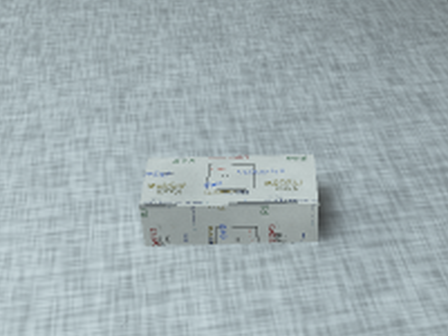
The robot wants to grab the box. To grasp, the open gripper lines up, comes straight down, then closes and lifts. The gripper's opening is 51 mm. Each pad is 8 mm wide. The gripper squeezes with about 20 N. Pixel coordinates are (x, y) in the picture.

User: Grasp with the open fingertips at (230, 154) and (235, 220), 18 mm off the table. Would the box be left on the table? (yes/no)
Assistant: no
